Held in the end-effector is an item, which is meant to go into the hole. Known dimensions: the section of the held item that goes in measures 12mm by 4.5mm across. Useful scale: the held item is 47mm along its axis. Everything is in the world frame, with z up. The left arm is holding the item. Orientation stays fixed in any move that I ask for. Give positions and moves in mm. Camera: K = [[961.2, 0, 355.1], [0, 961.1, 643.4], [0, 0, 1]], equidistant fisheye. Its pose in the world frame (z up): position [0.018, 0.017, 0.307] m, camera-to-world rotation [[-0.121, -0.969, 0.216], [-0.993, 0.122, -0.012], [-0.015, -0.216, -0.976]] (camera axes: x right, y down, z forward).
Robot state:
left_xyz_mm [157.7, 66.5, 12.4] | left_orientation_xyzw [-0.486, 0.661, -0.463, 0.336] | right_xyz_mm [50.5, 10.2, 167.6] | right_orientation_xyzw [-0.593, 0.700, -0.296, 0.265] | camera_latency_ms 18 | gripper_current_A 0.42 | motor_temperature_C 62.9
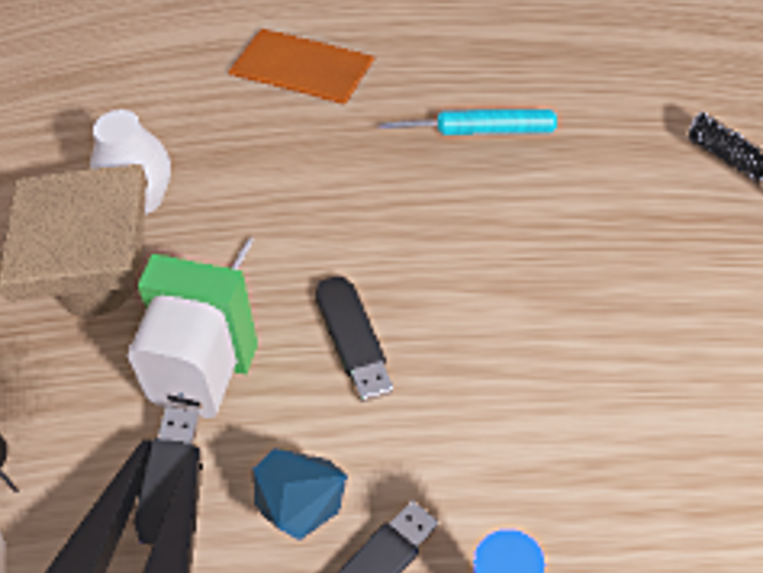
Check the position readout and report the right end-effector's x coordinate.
50.5 mm
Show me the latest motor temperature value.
62.9 C
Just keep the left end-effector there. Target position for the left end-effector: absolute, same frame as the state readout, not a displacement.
[157.7, 66.5, 12.4]
